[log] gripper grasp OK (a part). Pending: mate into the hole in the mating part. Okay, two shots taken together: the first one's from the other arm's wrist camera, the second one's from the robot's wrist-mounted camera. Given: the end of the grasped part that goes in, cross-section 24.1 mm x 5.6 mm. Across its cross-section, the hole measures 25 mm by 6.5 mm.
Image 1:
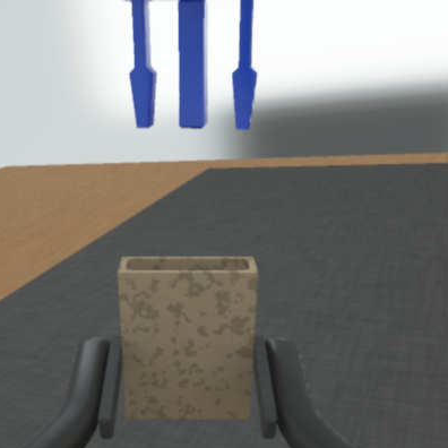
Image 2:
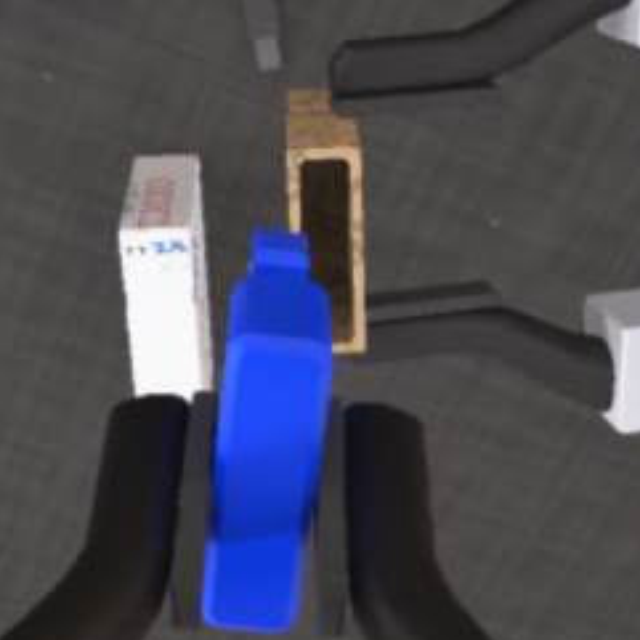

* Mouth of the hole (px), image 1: (187, 264)
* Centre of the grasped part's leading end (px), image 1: (193, 127)
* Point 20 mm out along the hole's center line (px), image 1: (187, 164)
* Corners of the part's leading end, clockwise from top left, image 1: (136, 128), (142, 124), (250, 125), (248, 129)
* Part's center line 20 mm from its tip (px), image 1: (193, 10)
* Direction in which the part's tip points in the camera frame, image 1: [0.01, 0.90, 0.43]
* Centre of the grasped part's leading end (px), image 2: (270, 324)
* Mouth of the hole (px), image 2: (327, 254)
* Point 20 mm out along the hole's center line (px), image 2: (331, 311)
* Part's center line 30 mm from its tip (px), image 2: (265, 456)
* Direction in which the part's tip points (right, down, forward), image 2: [0.03, -0.39, 0.92]
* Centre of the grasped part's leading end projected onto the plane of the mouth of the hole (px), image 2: (273, 248)
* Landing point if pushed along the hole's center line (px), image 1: (193, 252)

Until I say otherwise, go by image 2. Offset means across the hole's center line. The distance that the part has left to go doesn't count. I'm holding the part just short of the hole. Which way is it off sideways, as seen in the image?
Left.

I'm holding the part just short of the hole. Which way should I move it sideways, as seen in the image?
Right.

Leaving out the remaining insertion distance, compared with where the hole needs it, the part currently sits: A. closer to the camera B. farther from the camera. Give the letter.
A

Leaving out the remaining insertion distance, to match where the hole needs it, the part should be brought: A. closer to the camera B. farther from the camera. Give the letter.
B

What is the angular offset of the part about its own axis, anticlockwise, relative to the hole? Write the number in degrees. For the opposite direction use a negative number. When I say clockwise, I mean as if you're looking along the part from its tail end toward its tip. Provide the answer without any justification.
-9

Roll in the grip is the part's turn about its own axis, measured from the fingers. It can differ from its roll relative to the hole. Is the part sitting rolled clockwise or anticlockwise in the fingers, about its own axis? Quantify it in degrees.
Clockwise, 4°
